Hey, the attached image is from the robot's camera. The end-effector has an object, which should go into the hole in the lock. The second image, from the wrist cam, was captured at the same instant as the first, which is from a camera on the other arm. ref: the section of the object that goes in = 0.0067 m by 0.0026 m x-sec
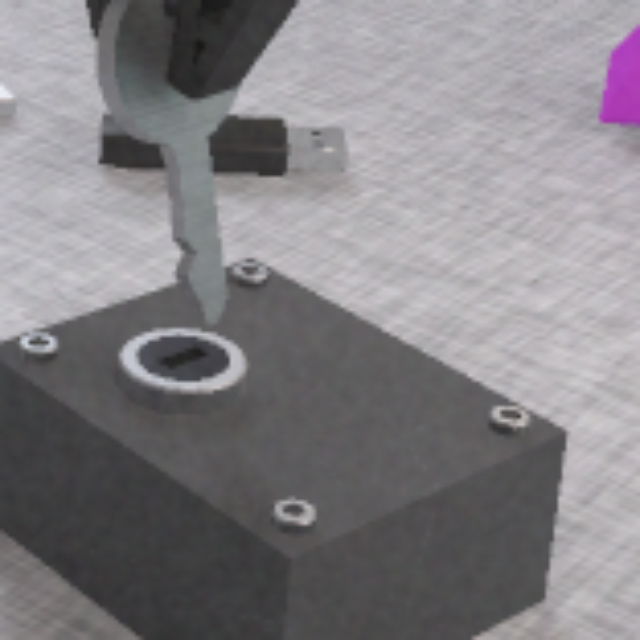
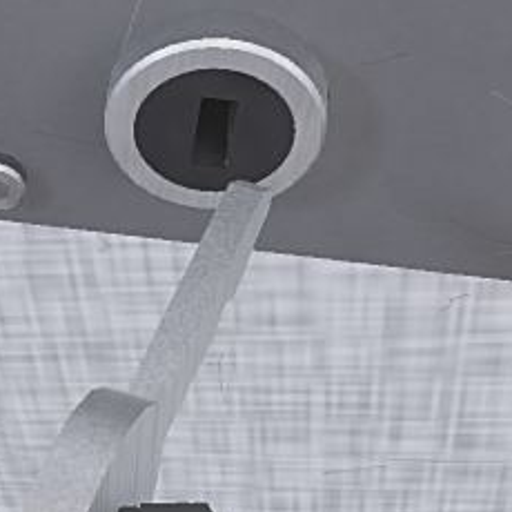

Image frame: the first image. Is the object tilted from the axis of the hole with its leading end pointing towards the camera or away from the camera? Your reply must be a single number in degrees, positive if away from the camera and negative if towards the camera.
-12
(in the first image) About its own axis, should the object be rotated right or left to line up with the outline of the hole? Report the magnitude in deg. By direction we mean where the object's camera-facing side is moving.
4 deg left
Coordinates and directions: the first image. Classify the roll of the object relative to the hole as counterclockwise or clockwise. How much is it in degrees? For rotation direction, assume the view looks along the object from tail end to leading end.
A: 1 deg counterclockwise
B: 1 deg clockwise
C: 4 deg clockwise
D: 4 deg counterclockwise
D
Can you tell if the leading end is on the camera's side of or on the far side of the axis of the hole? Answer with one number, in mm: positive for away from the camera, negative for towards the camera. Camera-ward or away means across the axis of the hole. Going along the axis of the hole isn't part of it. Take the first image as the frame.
-2.2
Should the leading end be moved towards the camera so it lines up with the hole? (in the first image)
no
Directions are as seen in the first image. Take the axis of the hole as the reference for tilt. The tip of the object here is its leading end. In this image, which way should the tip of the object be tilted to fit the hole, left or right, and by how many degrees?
Left, 11 degrees
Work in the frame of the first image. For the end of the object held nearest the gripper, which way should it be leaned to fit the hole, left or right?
right
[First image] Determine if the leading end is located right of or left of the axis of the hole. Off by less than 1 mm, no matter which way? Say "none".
right
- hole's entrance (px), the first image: [183, 358]
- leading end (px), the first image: [206, 323]
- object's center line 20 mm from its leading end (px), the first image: [187, 176]
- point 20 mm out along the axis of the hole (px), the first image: [191, 223]
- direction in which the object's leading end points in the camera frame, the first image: [0.13, 0.98, 0.15]
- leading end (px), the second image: [254, 194]
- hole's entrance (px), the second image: [213, 132]
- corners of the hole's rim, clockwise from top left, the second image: [201, 96], [238, 100], [224, 167], [189, 163]
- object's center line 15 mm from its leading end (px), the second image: [186, 334]
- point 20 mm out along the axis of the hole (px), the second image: [196, 330]
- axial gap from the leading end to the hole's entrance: 6.6 mm
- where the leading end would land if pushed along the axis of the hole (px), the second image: [258, 132]
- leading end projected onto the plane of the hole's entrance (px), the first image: [203, 367]
